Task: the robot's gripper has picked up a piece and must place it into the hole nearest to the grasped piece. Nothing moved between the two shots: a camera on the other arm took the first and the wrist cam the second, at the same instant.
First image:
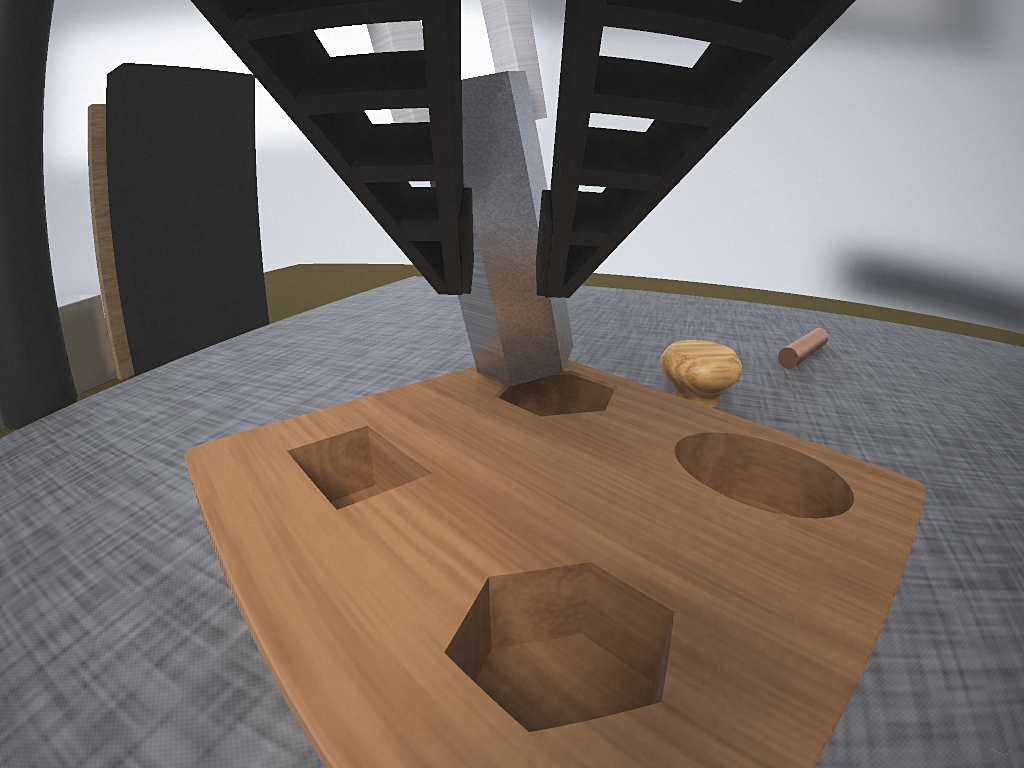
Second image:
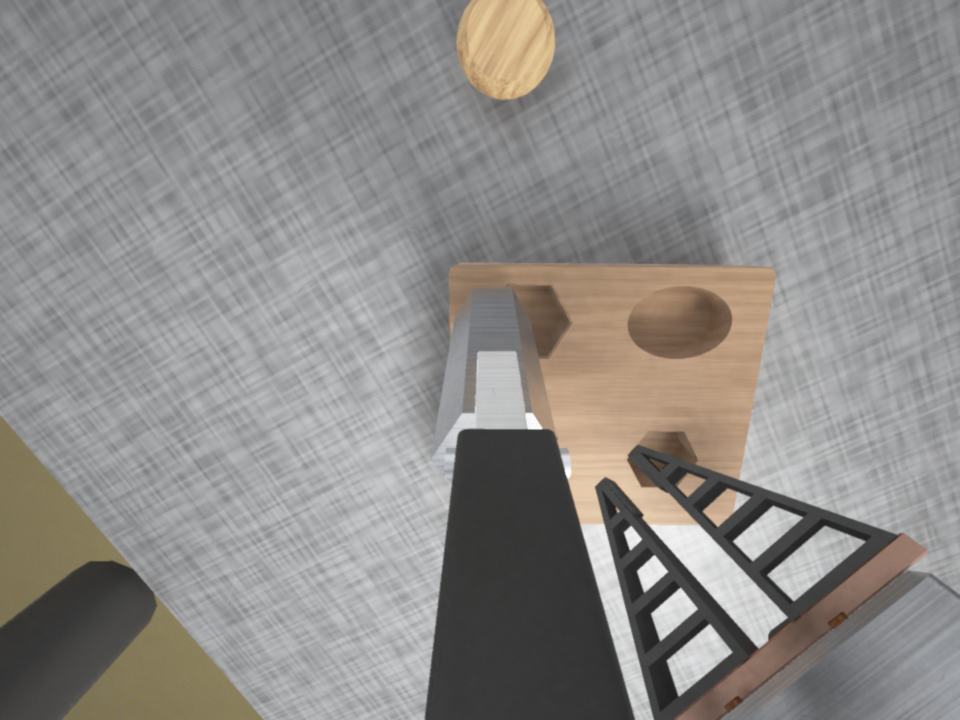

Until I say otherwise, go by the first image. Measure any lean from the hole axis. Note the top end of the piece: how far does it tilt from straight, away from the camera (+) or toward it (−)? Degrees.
-11°
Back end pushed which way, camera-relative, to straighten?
Away from the camera.
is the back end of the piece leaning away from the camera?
no
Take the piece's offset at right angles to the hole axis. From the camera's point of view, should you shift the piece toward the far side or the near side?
The near side
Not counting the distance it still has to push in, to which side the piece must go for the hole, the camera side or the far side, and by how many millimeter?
To the camera side, 14 mm.
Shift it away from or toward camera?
Toward
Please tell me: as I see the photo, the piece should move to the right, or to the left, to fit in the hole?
To the right
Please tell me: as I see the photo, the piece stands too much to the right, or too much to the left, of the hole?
Too much to the left
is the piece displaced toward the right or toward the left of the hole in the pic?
toward the left
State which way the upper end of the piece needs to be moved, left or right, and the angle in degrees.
Right, 10 degrees
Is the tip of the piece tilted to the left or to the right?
The tip is tilted to the right.
